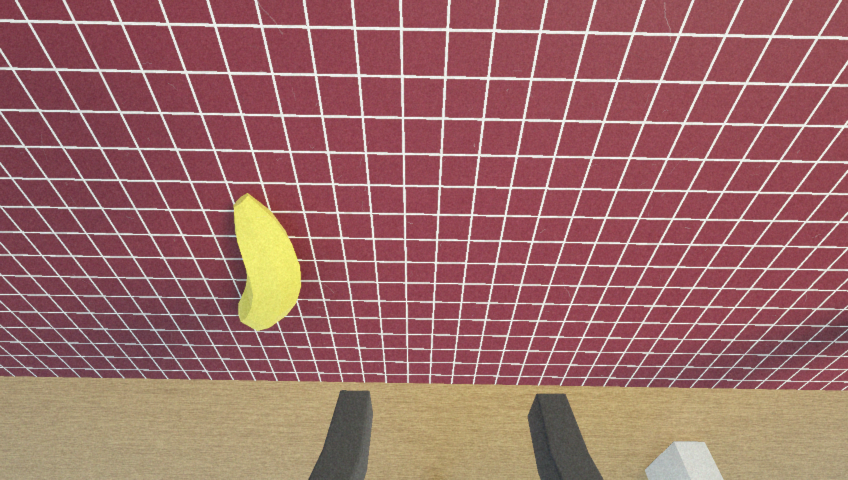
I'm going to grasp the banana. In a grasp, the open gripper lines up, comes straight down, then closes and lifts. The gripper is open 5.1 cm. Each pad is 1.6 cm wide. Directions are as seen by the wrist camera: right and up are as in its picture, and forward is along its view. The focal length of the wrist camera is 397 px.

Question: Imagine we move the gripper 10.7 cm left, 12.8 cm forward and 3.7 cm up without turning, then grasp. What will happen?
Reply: It's held firmly, and lifts cleanly.

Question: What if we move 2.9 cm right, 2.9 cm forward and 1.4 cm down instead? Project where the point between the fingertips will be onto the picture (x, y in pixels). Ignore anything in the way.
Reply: [520, 409]

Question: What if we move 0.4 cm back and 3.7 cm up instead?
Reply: [452, 290]

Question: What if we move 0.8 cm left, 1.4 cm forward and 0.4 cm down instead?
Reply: [427, 399]

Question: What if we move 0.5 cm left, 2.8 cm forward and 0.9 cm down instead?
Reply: [434, 399]

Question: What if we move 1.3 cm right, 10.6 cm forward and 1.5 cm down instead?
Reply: [461, 354]

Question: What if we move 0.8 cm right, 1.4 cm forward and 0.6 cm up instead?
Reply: [472, 370]

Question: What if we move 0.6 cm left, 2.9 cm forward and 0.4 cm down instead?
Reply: [429, 383]

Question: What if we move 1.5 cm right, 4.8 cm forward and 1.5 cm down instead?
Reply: [478, 393]
